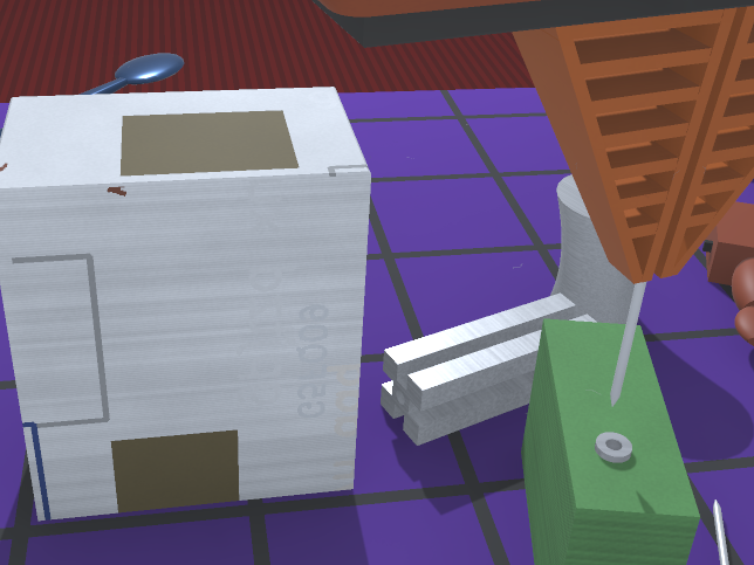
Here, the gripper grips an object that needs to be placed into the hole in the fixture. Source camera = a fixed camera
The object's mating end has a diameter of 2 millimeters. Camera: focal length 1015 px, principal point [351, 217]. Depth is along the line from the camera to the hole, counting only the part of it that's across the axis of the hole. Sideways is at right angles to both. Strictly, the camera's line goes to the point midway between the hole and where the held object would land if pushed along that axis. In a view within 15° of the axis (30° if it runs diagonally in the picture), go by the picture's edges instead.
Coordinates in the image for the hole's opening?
[614, 444]
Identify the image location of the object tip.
[612, 406]
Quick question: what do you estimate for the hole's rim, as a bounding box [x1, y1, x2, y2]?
[606, 438, 622, 449]
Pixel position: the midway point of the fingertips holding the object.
[642, 268]
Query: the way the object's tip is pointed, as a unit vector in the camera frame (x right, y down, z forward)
[-0.05, 0.86, 0.50]
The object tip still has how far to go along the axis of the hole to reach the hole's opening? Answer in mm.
8.3 mm
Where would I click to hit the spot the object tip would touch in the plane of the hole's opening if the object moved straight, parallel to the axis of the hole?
[606, 435]
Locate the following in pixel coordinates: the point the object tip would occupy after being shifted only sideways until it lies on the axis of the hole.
[620, 414]
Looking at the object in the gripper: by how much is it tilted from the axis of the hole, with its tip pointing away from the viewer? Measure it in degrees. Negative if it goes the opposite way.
0
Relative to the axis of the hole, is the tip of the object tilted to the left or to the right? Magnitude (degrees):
0°
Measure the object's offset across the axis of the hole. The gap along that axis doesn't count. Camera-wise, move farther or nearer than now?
Nearer
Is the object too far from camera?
Yes
